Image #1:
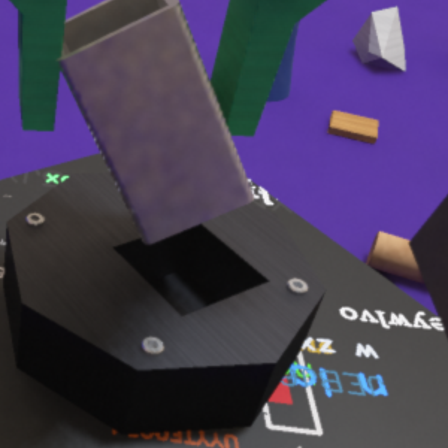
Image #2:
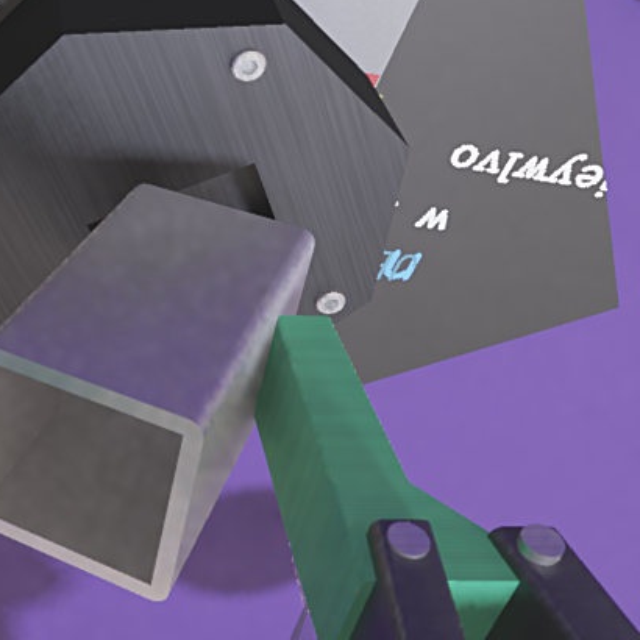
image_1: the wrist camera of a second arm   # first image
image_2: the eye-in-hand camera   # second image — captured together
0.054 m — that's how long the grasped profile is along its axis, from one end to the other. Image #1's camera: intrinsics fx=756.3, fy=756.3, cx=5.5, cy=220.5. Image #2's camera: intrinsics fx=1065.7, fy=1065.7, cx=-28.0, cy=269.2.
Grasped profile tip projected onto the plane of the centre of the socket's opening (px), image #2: (189, 222)
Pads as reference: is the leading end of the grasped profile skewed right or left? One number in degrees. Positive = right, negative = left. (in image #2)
29
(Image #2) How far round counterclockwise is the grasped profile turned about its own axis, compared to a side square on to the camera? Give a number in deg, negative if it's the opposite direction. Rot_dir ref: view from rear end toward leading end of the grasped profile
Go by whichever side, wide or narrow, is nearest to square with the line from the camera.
19
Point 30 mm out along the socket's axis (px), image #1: (213, 173)
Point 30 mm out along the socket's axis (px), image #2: (226, 373)
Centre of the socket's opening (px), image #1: (189, 263)
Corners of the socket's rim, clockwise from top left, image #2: (86, 224), (255, 162), (300, 286), (144, 337)
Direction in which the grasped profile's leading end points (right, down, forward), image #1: [0.45, 0.78, 0.44]
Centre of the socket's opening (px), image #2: (195, 256)
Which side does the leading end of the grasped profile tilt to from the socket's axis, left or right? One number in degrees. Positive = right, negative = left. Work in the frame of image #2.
24
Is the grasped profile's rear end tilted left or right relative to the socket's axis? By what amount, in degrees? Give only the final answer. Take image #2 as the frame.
Left, 24 degrees
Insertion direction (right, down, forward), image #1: [-0.05, 0.79, 0.61]
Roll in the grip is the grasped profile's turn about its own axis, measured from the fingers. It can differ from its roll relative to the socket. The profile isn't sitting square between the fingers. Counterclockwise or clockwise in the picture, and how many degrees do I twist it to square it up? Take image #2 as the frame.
Counterclockwise, 2°
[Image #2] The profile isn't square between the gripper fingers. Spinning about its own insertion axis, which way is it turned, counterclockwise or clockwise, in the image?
clockwise
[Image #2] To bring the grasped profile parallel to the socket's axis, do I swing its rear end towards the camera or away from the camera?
Away
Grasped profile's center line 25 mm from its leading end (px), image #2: (153, 360)
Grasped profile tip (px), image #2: (206, 285)
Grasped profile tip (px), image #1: (187, 196)
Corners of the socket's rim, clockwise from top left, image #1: (111, 247), (195, 219), (270, 281), (182, 316)
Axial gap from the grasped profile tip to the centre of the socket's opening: 17.3 mm
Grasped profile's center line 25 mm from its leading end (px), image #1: (153, 119)
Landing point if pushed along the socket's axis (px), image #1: (175, 246)
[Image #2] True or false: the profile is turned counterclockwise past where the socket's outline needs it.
False
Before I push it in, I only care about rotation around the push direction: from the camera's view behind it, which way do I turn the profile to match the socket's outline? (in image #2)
Counterclockwise
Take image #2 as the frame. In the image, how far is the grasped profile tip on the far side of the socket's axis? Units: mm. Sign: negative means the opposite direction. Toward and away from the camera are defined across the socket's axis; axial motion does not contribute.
-8.1
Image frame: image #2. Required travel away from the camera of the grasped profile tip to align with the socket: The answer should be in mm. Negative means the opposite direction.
8.1
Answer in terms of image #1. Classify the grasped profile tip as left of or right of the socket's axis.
Left
